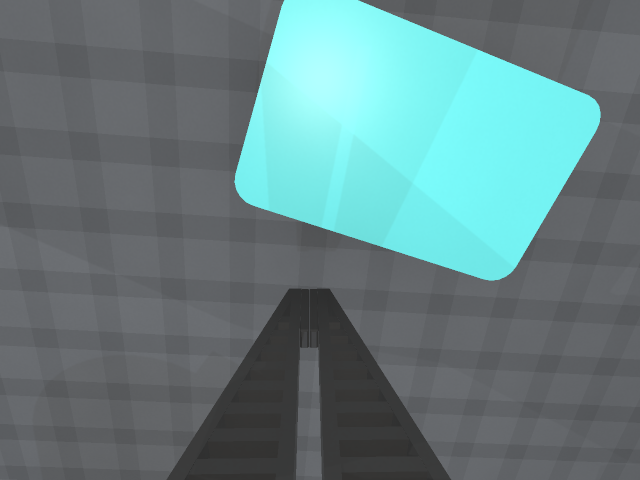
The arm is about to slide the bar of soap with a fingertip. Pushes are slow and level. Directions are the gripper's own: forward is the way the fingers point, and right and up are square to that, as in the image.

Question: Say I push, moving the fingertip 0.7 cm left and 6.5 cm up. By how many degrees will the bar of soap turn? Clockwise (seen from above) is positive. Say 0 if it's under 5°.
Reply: 39
